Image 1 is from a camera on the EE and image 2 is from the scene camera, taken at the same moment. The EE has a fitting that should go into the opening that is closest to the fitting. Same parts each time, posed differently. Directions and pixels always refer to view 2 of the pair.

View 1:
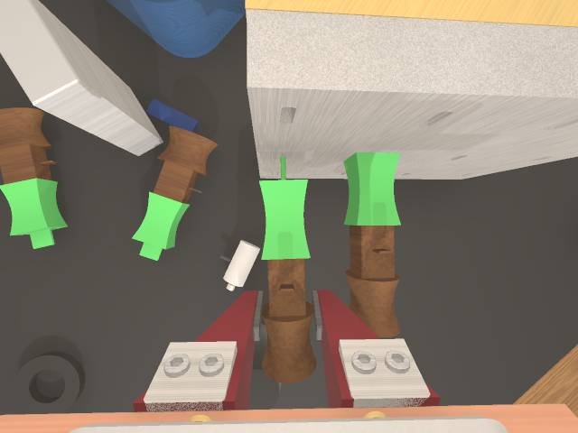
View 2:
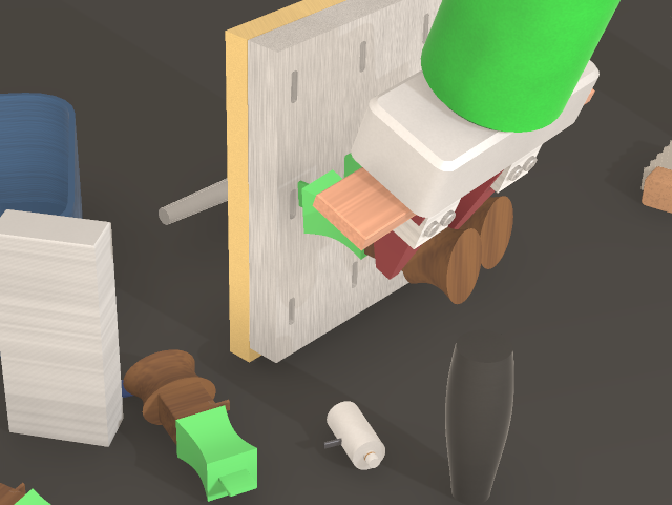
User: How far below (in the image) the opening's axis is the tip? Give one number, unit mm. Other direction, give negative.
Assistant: -4.8
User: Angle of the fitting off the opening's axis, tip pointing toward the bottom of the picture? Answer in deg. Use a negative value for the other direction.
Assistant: 1
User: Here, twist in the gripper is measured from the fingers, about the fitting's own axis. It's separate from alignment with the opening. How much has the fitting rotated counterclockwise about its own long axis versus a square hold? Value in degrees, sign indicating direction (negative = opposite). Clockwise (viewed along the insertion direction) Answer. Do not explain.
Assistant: 0
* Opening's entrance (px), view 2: [293, 204]

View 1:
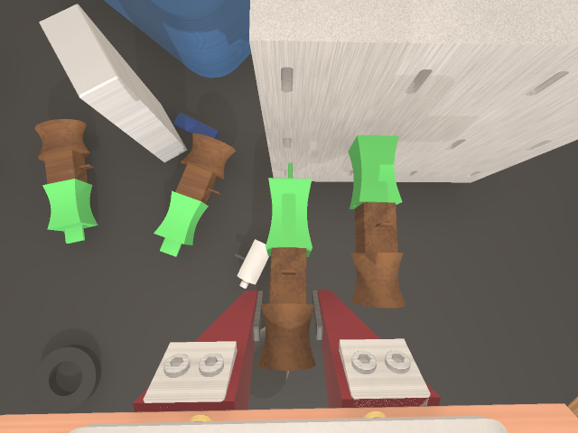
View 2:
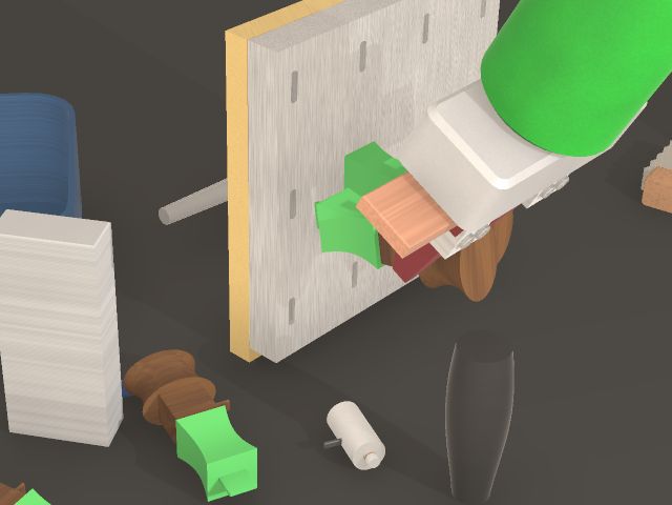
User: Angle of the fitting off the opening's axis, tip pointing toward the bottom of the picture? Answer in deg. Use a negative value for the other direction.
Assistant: 8
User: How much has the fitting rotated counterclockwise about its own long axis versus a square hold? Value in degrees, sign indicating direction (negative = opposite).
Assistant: 0
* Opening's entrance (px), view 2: [293, 204]

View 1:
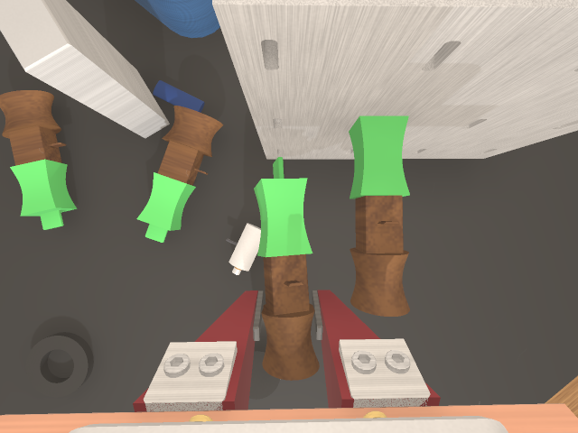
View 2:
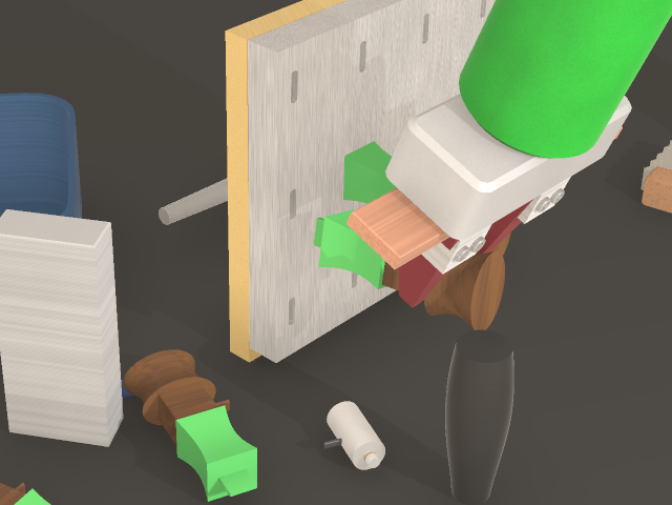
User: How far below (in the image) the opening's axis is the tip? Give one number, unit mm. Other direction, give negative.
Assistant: 5.1
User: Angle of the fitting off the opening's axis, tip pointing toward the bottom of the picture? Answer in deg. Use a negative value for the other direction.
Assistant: 5
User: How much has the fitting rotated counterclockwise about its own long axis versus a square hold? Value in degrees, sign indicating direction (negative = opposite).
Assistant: -14
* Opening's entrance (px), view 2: [293, 204]

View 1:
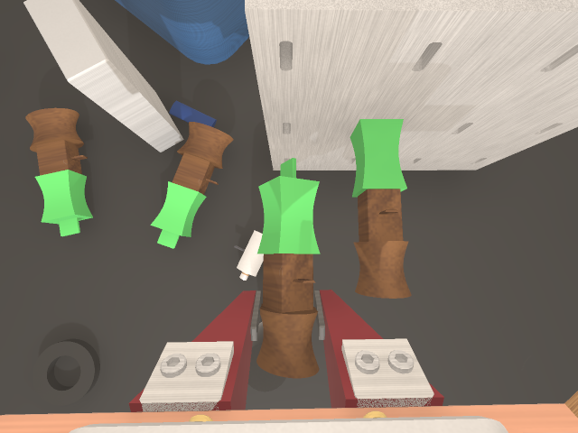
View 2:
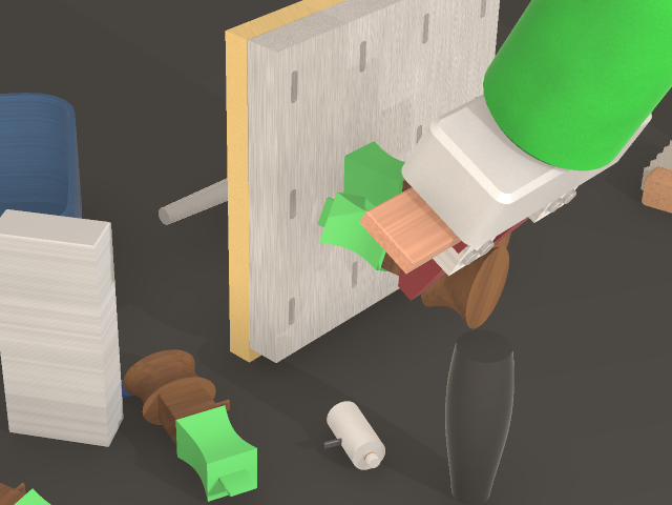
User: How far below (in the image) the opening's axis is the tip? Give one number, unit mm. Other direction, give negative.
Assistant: -2.8
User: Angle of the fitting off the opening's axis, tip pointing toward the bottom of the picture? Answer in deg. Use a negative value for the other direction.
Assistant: 0
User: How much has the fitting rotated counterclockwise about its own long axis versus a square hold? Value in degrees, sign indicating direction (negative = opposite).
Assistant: -28
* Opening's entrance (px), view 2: [293, 204]

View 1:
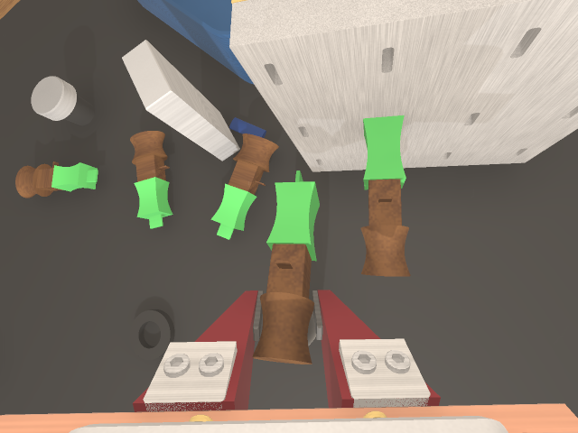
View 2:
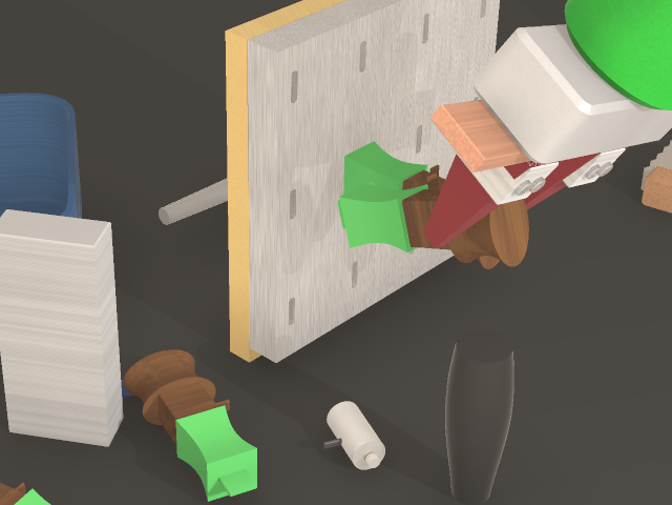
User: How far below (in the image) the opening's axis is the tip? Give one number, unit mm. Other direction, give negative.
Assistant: -4.5
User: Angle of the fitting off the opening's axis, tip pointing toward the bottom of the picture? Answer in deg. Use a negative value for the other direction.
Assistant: 16
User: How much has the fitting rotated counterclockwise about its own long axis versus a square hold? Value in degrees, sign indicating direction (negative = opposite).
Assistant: 11
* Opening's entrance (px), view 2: [293, 204]

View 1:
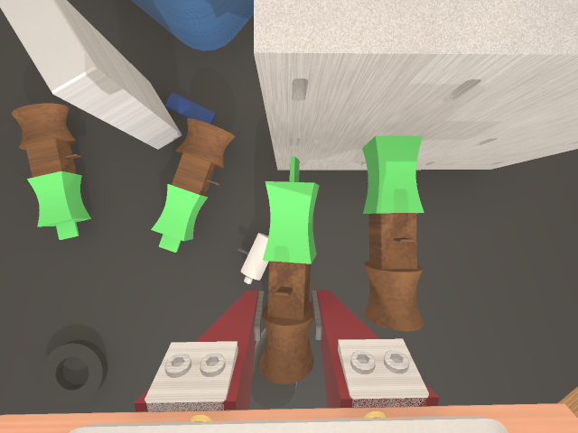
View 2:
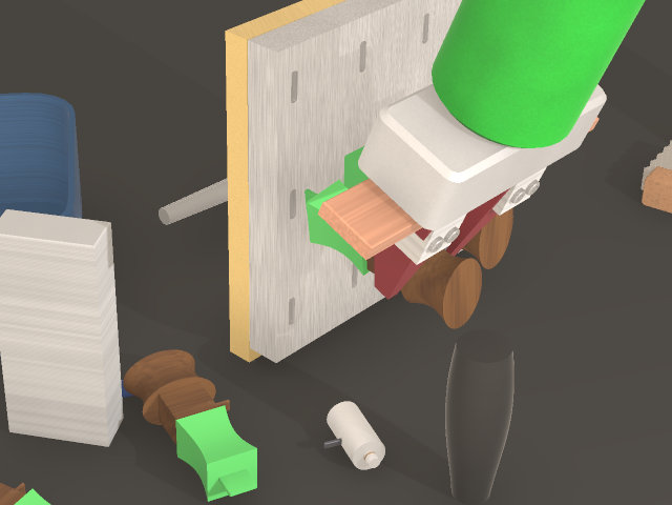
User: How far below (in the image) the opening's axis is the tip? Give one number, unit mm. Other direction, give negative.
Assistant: -3.5
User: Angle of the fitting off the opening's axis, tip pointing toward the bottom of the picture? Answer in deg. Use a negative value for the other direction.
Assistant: -4
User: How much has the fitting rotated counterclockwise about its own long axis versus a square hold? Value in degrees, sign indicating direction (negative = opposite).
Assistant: 11
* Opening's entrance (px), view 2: [293, 204]
